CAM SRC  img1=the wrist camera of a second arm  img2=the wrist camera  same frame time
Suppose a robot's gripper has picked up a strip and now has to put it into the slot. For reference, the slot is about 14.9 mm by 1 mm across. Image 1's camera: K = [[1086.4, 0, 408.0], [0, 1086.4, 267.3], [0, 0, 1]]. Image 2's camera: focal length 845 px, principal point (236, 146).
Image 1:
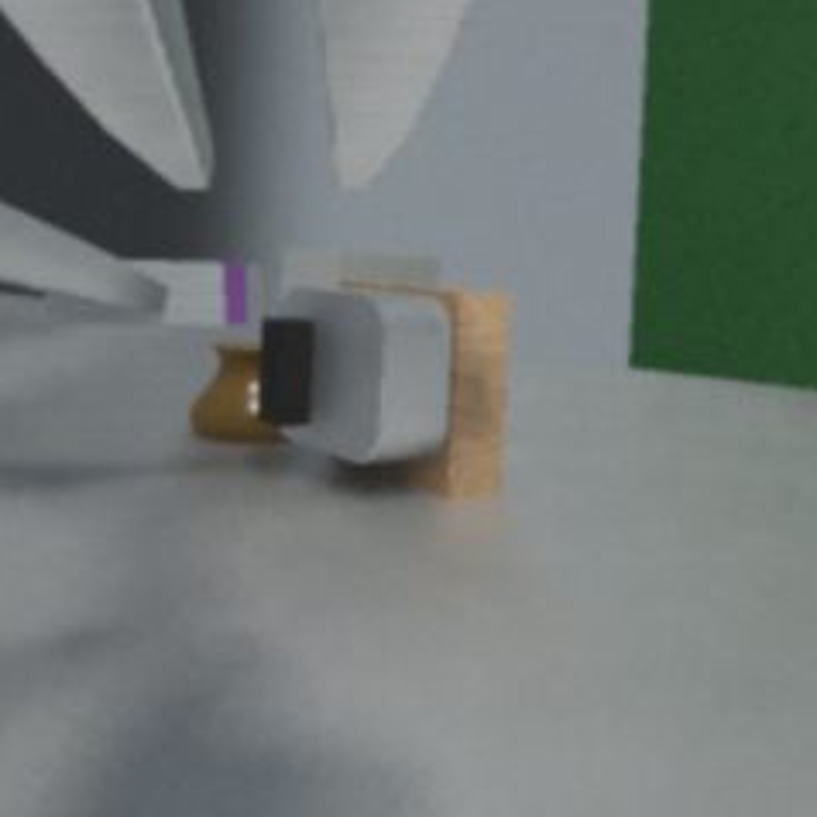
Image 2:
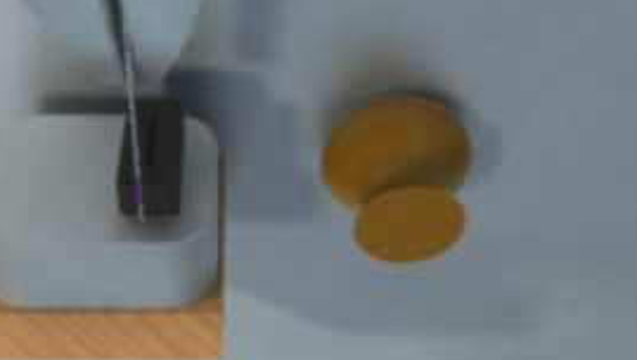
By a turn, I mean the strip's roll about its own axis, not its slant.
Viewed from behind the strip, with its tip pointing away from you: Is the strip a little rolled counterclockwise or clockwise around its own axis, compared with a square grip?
counterclockwise

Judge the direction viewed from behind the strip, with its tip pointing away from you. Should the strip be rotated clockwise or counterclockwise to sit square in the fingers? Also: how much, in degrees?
8 deg clockwise

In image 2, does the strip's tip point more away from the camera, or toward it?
away
